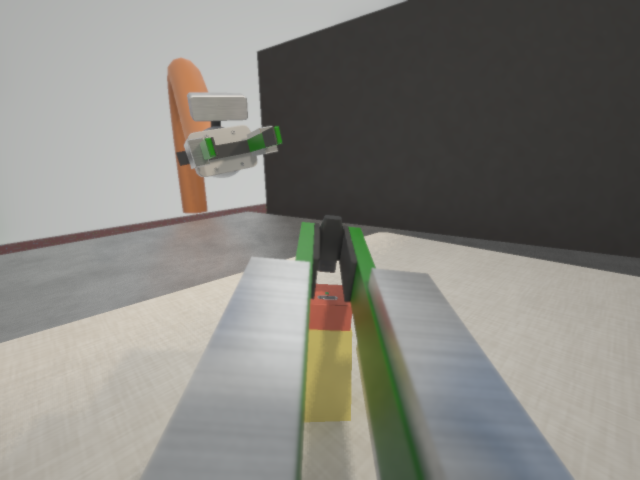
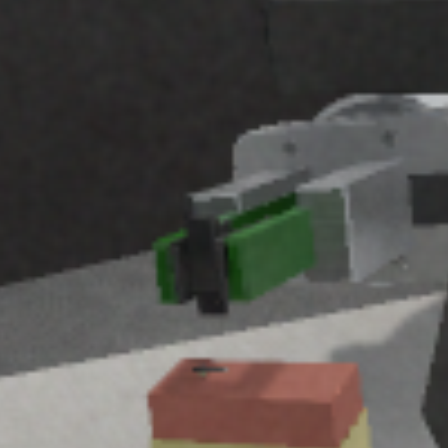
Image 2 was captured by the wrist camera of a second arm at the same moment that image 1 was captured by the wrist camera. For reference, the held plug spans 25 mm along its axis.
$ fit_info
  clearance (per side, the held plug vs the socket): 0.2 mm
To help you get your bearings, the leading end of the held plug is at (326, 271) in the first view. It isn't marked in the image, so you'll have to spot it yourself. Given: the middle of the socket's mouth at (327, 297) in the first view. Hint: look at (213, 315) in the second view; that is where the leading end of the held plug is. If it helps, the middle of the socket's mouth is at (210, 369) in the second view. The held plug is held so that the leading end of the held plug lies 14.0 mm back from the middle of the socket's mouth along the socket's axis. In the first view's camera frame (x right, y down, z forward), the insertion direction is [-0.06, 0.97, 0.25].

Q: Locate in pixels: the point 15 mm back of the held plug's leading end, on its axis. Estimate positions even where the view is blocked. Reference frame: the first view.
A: (330, 240)
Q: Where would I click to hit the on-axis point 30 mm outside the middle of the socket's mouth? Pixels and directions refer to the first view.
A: (332, 235)
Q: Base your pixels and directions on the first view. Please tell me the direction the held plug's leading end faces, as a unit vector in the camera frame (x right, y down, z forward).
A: [-0.11, 0.92, 0.38]
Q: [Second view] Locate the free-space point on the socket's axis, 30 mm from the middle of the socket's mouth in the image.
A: (194, 259)
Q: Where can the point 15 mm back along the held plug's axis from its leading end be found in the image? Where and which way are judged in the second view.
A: (207, 257)
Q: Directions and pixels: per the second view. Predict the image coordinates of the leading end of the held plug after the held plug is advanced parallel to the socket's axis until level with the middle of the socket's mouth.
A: (220, 365)
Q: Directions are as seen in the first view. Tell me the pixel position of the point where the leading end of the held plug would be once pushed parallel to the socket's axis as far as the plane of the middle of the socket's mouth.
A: (324, 300)
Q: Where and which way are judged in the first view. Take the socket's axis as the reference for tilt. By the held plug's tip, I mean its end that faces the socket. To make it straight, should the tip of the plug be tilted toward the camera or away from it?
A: The tip should be tilted 8° toward the camera.
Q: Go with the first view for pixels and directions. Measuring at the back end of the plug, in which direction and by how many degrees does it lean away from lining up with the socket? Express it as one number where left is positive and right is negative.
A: -3°
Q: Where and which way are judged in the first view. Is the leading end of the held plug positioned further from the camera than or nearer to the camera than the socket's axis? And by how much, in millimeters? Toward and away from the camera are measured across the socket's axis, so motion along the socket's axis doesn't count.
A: 2.9 mm nearer
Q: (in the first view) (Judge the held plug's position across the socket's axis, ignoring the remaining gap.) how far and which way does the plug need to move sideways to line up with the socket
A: 1.5 mm right
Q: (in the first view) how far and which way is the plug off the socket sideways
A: 1.5 mm left
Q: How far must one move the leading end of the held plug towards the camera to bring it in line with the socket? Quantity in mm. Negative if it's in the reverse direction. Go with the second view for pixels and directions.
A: 1.8
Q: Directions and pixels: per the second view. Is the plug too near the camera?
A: No
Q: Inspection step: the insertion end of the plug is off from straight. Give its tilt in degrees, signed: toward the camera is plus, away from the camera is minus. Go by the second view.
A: 8°
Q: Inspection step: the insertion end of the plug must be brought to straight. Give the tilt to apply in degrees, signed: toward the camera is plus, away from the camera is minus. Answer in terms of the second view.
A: -8°
